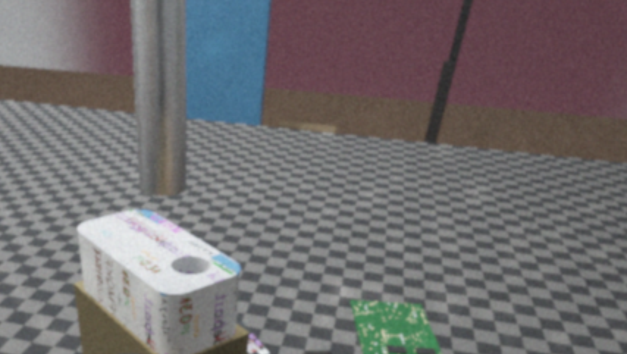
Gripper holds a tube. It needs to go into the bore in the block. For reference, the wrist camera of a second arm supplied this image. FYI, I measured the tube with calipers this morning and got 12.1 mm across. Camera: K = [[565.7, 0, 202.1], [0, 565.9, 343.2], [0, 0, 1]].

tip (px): (162, 188)
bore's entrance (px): (190, 265)
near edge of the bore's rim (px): (191, 274)
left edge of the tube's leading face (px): (139, 188)
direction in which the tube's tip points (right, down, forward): [-0.02, 0.84, 0.54]
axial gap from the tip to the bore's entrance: 28.4 mm
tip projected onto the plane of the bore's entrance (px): (164, 284)
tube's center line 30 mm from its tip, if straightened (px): (160, 60)
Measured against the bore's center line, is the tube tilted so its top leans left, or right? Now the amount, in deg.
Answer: 0°
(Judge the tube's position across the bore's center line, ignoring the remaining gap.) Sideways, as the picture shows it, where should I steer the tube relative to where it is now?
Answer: Further right
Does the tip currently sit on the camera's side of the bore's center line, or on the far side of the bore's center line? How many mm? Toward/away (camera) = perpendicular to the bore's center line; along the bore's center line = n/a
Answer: camera's side, 12.0 mm
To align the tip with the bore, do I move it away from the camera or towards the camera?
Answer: away
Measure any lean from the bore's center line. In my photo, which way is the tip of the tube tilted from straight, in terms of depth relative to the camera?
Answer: Toward the camera
